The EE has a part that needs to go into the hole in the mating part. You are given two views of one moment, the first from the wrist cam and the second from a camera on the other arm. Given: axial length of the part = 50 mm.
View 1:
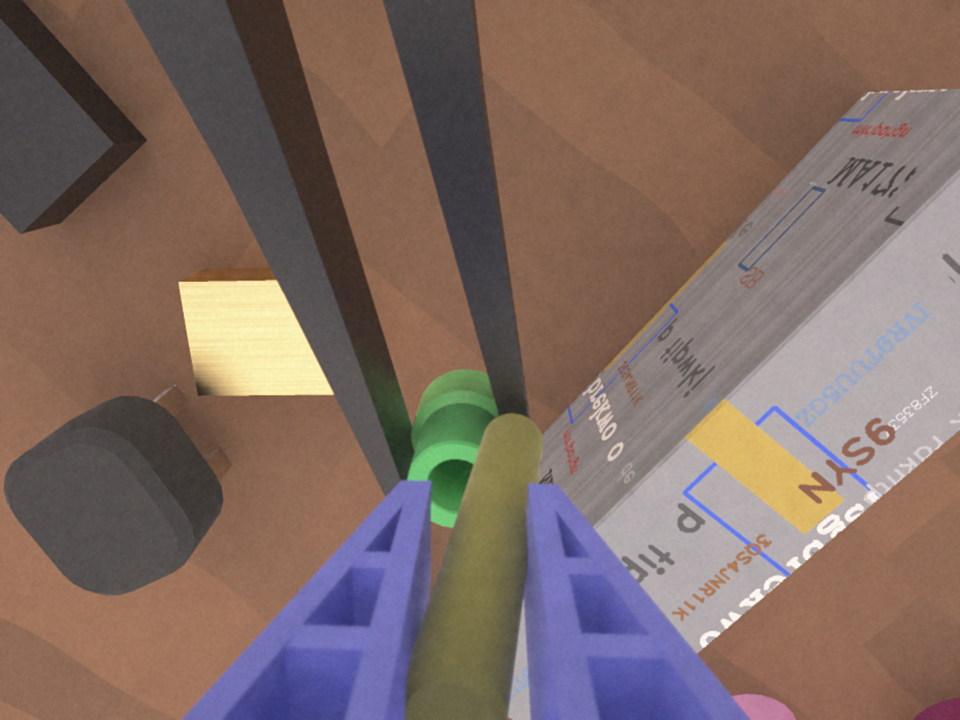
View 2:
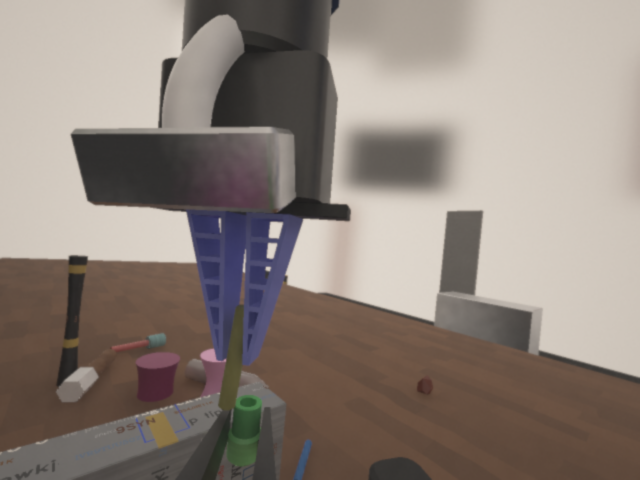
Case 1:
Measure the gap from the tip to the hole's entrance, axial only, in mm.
0.5 mm
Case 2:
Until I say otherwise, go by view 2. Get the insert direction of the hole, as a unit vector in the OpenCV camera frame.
[-0.09, 1.00, 0.03]
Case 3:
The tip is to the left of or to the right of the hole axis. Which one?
Left
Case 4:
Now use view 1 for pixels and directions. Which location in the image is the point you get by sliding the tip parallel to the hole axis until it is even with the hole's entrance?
(513, 437)
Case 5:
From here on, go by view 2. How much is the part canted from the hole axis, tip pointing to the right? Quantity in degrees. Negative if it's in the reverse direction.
-5
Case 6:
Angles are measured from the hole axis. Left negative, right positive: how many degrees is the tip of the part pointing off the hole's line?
-5°
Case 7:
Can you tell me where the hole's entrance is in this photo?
(248, 401)
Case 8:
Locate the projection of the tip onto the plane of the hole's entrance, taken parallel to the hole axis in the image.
(226, 407)
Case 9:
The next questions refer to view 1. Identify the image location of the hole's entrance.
(456, 486)
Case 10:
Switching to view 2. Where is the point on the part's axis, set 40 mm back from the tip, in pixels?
(240, 327)
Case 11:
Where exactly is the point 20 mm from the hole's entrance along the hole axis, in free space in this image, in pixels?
(251, 363)
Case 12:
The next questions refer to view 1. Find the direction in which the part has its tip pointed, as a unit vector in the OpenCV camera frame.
[0.14, -0.30, 0.94]
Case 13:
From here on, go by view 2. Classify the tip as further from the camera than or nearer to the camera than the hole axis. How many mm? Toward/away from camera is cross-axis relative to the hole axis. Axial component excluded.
Nearer, 4.3 mm
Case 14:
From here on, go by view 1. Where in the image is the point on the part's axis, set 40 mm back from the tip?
(470, 626)
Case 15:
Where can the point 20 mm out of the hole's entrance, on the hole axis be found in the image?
(444, 568)
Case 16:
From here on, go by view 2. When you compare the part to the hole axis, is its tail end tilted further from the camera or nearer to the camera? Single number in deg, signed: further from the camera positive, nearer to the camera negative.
-3
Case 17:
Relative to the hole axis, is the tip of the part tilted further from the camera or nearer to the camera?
Further
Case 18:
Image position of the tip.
(226, 406)
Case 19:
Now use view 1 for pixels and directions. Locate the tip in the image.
(513, 439)
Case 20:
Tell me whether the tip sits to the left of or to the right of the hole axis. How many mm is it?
Right, 7.6 mm
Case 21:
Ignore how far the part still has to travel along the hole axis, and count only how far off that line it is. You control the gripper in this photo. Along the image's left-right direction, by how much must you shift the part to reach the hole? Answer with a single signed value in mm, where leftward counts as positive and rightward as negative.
+7.6 mm
